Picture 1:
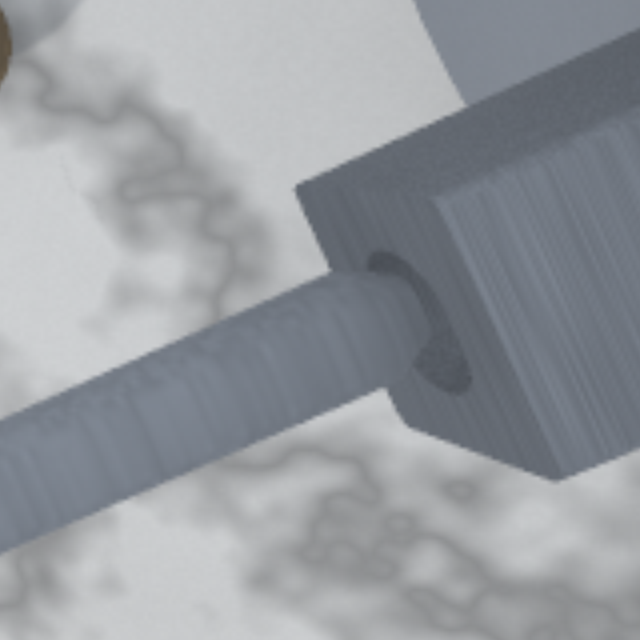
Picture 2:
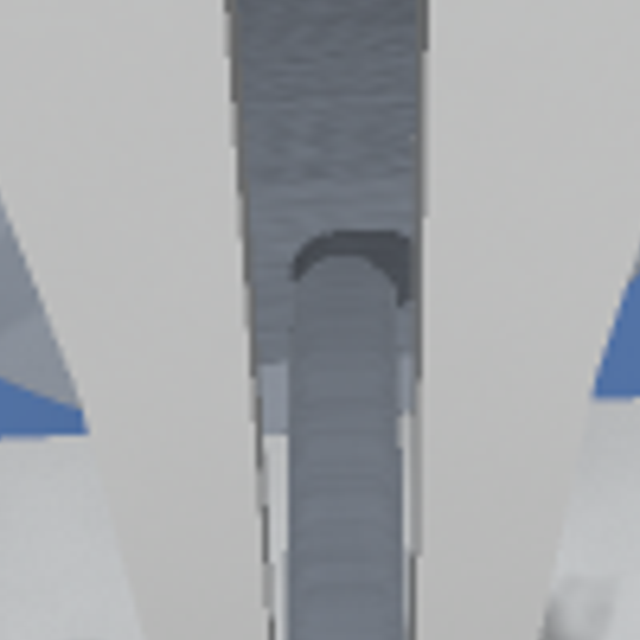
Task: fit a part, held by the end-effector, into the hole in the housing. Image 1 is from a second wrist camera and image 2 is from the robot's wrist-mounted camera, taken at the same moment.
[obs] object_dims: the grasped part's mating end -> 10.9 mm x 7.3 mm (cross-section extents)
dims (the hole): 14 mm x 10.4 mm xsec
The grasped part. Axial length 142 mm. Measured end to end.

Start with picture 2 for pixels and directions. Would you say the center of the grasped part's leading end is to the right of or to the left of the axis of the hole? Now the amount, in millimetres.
Left, 1.6 mm
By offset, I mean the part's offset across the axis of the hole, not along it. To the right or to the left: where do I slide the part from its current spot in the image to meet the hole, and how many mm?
To the right, 1.6 mm
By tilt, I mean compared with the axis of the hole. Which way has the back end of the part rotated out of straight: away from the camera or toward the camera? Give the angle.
Toward the camera, 2.4°
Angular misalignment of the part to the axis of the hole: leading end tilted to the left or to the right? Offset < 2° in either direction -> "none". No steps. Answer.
none
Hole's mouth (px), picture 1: (417, 322)
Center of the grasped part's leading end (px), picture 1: (407, 307)
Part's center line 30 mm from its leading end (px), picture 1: (74, 454)
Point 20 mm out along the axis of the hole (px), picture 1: (189, 420)
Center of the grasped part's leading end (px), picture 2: (343, 274)
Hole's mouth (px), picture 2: (358, 272)
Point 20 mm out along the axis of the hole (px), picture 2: (363, 403)
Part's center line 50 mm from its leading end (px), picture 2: (346, 614)
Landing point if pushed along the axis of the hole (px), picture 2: (343, 272)
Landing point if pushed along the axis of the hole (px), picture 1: (410, 306)
